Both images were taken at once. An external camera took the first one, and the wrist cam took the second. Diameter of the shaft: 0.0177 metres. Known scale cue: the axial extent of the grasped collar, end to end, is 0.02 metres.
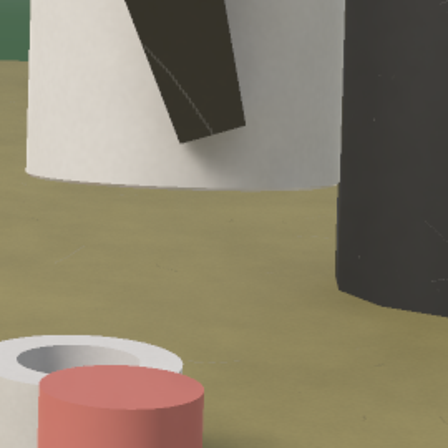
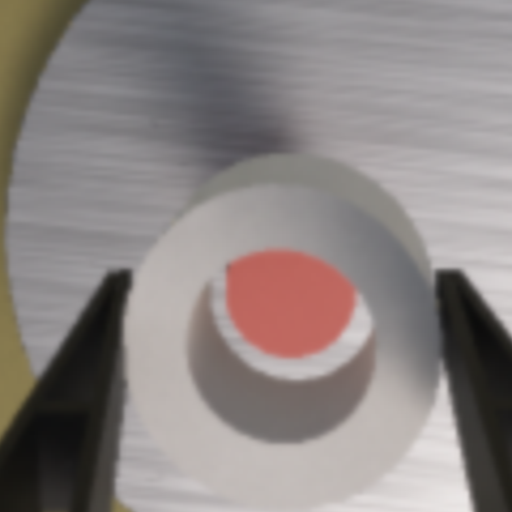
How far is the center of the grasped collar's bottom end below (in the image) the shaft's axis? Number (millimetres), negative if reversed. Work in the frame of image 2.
-5.7
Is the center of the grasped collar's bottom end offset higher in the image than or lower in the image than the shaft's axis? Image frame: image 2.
higher
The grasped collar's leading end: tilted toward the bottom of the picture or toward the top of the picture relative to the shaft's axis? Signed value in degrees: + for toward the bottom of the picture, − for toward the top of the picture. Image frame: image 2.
0
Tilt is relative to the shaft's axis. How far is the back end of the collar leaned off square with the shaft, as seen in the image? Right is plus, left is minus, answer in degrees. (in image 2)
-6°
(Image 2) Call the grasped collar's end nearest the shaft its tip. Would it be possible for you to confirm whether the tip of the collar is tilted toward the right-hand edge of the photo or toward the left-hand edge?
It is tilted toward the right-hand edge.
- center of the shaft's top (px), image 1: (121, 386)
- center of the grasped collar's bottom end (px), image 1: (181, 178)
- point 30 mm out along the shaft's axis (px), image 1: (129, 107)
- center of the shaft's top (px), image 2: (290, 291)
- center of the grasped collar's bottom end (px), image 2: (293, 293)
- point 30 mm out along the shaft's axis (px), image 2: (298, 363)
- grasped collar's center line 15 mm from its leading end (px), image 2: (284, 331)
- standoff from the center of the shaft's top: 22.6 mm
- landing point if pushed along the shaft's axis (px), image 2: (288, 248)
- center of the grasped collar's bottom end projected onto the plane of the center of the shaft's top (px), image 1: (174, 387)
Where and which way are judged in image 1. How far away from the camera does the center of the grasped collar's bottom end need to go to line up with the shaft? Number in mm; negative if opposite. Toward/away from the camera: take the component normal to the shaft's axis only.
-0.5
